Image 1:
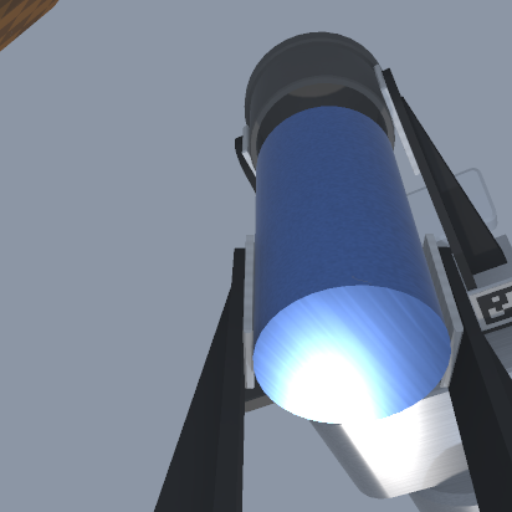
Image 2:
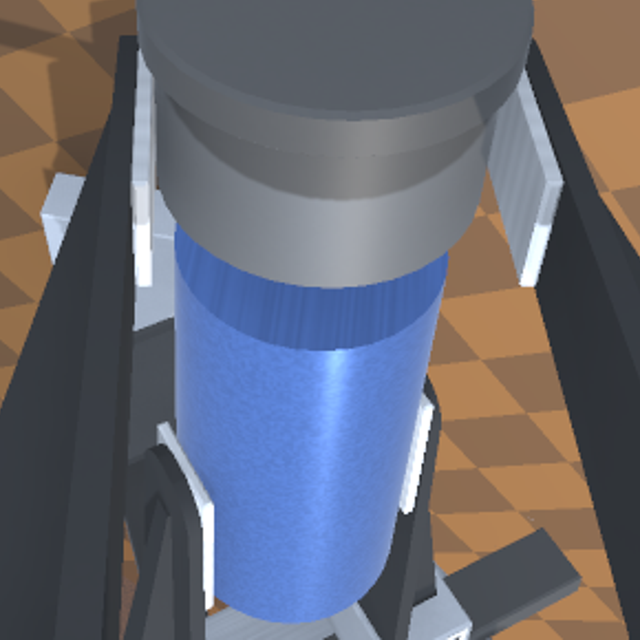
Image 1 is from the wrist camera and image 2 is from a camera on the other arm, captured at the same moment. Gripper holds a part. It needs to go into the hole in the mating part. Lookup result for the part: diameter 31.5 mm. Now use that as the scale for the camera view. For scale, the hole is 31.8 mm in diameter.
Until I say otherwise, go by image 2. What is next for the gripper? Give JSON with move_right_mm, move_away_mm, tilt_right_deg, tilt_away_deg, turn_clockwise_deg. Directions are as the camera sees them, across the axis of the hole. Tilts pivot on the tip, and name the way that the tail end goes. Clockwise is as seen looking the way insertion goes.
{"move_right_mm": 0.0, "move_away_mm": 0.0, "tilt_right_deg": 0, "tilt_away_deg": 0, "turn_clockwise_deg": 0}
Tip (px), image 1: (325, 171)
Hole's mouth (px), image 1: (321, 146)
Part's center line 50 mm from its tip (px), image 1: (345, 319)
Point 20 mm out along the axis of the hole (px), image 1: (327, 191)
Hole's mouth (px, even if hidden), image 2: (317, 166)
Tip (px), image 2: (310, 240)
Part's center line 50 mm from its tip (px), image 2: (287, 481)
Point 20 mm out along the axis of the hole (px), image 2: (306, 288)
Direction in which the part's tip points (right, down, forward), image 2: [0.00, -0.77, -0.64]
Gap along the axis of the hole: 11.7 mm
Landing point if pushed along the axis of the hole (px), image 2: (316, 166)
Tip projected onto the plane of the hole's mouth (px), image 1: (321, 146)
